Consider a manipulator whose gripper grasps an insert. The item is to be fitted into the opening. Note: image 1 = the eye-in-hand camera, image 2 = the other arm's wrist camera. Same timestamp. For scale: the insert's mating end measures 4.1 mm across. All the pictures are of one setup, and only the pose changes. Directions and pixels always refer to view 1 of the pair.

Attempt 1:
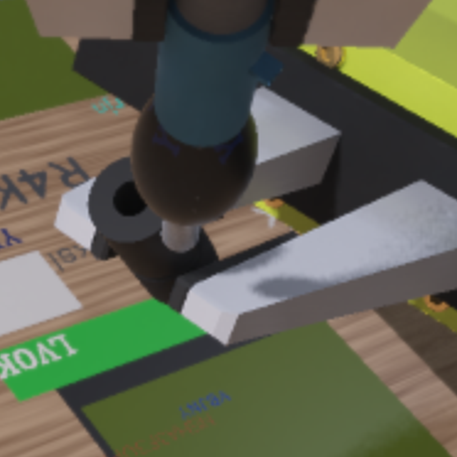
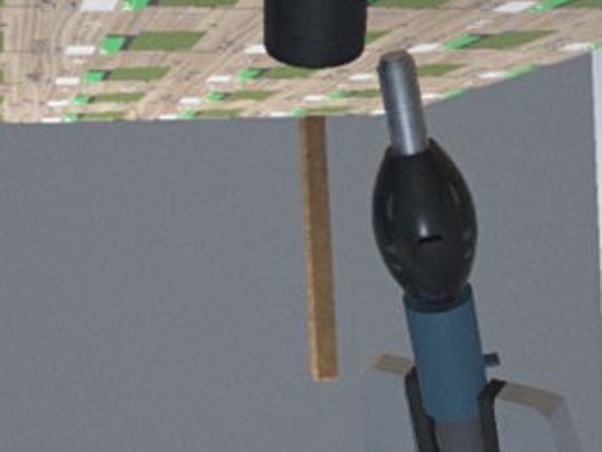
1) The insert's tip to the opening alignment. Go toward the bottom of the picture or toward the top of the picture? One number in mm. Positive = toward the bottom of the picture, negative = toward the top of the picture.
-6.0
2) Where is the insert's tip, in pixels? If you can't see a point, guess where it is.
x=179, y=237

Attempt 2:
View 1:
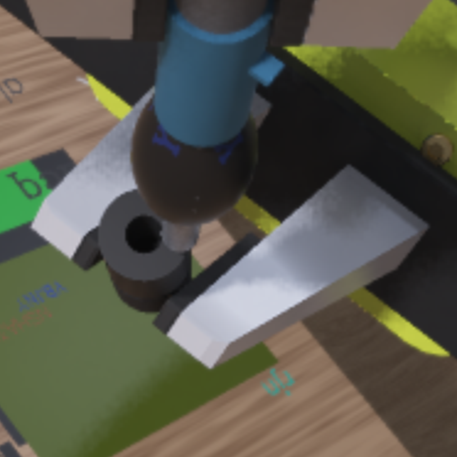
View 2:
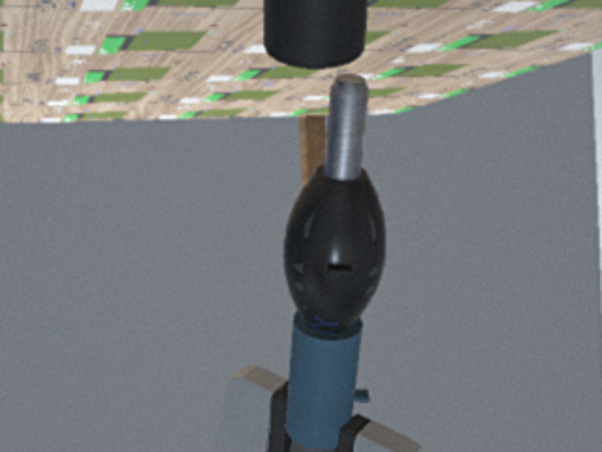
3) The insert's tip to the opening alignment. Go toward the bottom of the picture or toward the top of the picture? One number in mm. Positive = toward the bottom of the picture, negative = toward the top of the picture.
-1.1
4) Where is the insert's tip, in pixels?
x=179, y=237

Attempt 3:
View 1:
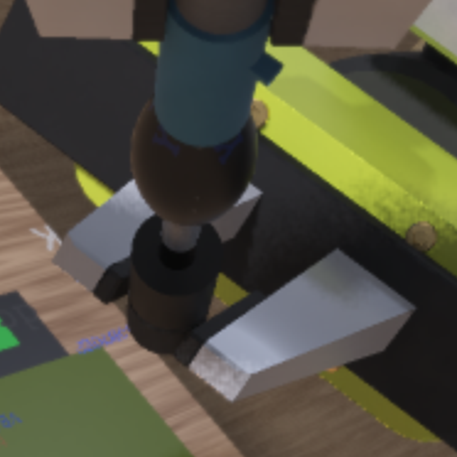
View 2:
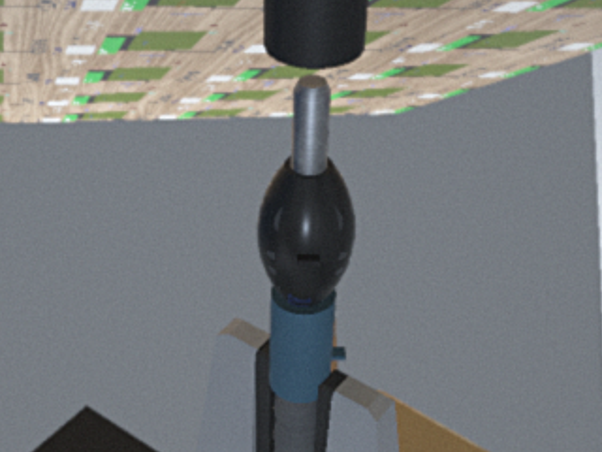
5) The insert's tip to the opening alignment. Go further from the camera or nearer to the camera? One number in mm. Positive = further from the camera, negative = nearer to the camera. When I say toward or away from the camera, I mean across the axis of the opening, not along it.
0.0
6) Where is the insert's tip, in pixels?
x=179, y=237

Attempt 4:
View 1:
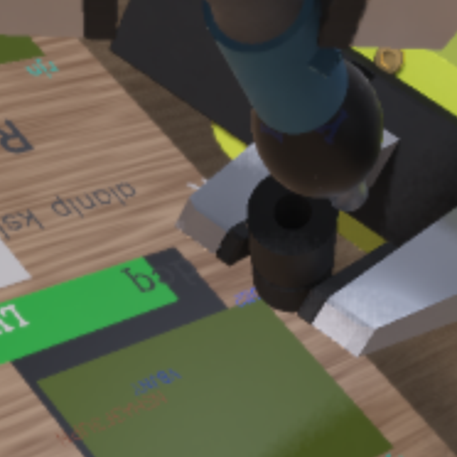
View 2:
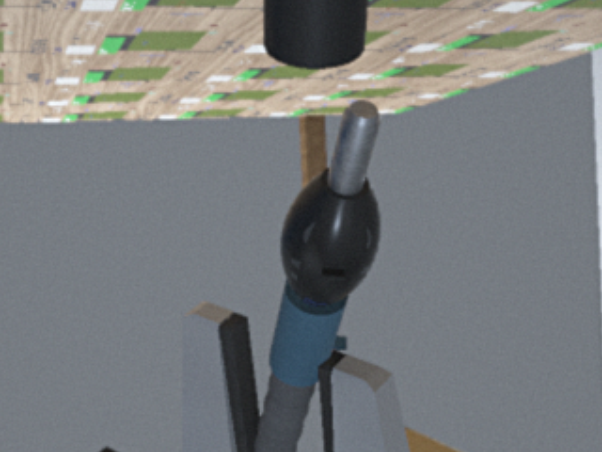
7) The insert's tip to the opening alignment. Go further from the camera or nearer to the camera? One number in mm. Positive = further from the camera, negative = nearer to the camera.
+0.3
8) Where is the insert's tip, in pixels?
x=349, y=196

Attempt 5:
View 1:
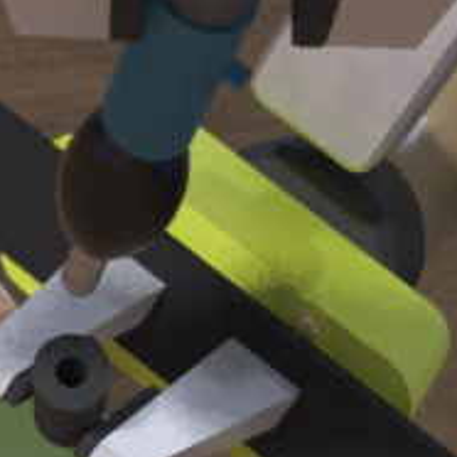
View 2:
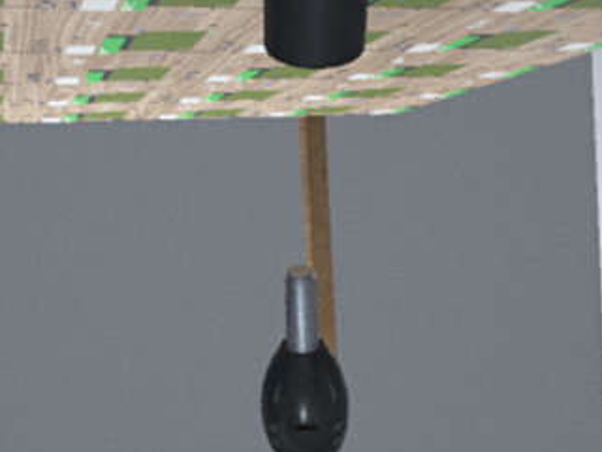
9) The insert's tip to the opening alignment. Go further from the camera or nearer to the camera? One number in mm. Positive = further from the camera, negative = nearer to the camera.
-1.0
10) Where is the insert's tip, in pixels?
x=76, y=285
